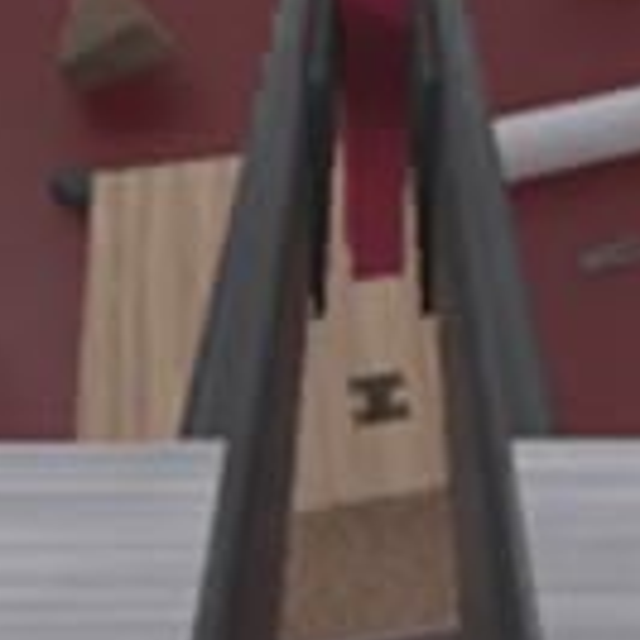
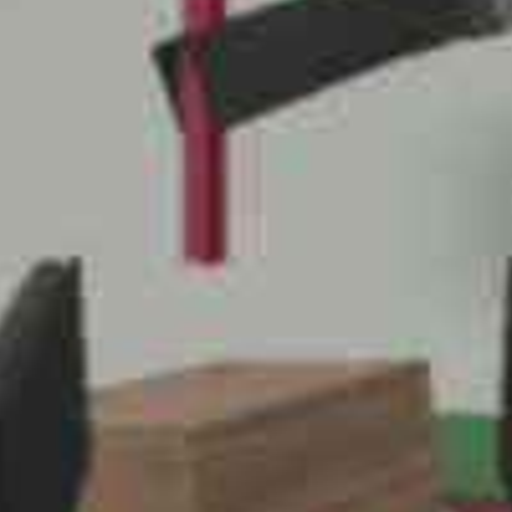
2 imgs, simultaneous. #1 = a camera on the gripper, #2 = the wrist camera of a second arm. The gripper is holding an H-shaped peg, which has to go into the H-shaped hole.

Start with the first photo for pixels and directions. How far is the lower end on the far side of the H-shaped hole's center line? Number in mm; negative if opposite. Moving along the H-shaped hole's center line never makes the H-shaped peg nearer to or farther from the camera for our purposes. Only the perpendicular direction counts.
4.4

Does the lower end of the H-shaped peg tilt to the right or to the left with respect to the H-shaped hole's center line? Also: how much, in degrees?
1.2 degrees left

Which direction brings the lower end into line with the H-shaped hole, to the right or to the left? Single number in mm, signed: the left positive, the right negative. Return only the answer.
0.0

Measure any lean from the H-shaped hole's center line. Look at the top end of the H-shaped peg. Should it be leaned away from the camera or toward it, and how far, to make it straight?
Away from the camera, 8.9 degrees
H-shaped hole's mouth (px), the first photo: (379, 398)
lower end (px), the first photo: (373, 256)
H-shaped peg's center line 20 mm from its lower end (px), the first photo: (373, 164)
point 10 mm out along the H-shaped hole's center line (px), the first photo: (377, 352)
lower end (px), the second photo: (204, 264)
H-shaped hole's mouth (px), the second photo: (232, 370)
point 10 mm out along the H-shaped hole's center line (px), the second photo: (227, 325)
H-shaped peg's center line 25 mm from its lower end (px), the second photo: (204, 150)
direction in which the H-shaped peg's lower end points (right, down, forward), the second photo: [0.01, 1.00, -0.07]
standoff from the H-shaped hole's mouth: 24.3 mm
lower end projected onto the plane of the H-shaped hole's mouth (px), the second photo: (216, 373)
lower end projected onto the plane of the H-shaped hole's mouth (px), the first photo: (378, 372)
